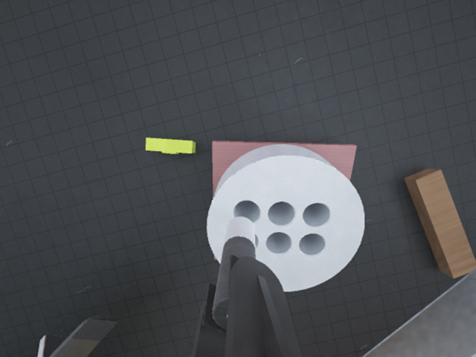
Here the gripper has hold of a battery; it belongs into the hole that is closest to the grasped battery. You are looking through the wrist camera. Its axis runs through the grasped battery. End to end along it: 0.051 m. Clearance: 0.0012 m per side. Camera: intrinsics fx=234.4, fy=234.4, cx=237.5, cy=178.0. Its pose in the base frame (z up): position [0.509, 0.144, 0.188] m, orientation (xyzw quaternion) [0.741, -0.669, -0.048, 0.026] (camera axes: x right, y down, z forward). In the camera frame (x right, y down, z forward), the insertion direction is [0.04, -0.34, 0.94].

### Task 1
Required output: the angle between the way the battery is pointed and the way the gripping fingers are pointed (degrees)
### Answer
3°

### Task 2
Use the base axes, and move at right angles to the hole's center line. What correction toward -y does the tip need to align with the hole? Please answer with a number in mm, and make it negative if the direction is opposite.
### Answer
3.4

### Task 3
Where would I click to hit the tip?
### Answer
(240, 228)

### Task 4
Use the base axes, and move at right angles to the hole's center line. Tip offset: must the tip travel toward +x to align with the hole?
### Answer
no

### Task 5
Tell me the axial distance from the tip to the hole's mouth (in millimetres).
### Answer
25.8 mm

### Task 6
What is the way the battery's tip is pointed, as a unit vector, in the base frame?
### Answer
[0.24, 0.01, -0.97]

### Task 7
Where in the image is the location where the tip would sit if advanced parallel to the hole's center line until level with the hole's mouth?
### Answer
(241, 206)

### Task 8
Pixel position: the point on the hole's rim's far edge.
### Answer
(246, 224)

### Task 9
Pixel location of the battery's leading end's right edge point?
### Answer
(254, 229)

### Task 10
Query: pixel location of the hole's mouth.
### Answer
(246, 213)

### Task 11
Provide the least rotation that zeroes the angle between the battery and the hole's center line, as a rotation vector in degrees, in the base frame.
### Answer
[0, 0, 0]

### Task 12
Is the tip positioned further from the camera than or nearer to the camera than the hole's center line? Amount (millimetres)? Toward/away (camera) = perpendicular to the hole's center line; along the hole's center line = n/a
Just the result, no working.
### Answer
nearer, 4.6 mm

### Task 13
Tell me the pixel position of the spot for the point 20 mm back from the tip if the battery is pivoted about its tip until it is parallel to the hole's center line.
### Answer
(239, 253)

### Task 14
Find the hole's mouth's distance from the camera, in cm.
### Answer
14.7 cm

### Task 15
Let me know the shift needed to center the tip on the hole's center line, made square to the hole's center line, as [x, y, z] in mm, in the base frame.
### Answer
[-4.2, -3.4, -1.1]
